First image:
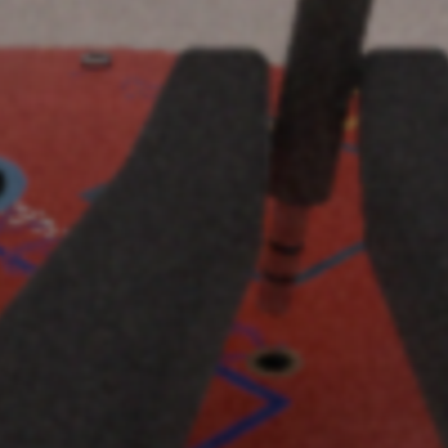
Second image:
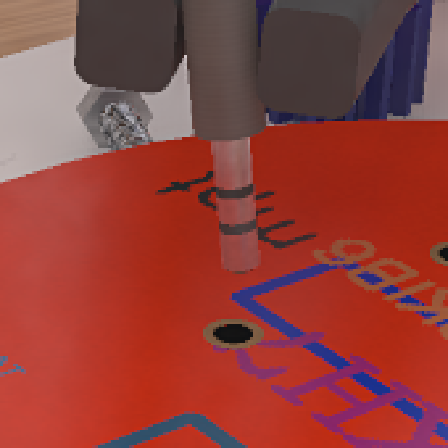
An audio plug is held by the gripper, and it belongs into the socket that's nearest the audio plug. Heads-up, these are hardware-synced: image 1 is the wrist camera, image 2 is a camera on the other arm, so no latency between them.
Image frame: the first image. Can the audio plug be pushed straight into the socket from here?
No. Tilt the audio plug's top 9.4° to the left and 4.5° further from the camera, pivoting on its tip. Move the audio plug 0.7 mm further from the camera. Then push it straight in.
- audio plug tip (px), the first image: [272, 309]
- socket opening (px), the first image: [274, 362]
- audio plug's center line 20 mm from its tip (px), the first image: [308, 132]
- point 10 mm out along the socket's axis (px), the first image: [274, 275]
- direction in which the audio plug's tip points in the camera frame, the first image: [-0.18, 0.92, 0.36]
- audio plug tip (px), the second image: [241, 269]
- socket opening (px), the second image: [233, 333]
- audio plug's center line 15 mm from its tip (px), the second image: [228, 118]
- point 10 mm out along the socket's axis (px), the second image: [240, 239]
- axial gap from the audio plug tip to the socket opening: 6.5 mm
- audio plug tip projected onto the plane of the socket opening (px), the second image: [236, 330]
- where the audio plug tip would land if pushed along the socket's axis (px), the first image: [272, 365]
